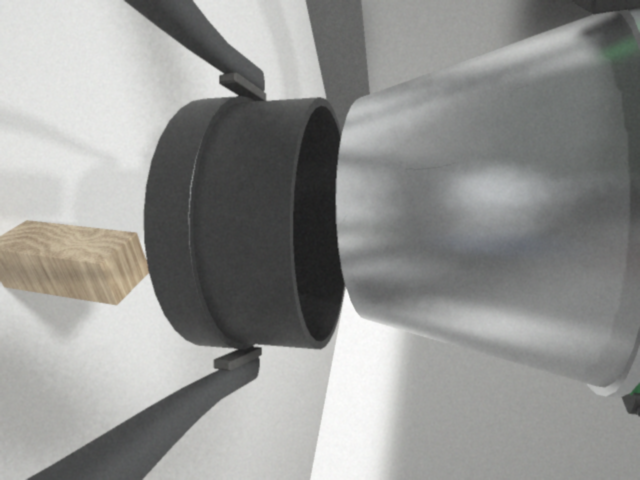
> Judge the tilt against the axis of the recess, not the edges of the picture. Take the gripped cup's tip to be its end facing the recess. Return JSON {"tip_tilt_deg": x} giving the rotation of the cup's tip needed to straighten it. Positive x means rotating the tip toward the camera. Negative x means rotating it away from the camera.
{"tip_tilt_deg": 7}

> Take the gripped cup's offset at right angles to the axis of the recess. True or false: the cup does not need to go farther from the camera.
False

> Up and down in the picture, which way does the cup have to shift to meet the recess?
Down

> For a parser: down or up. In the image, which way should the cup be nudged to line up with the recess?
down
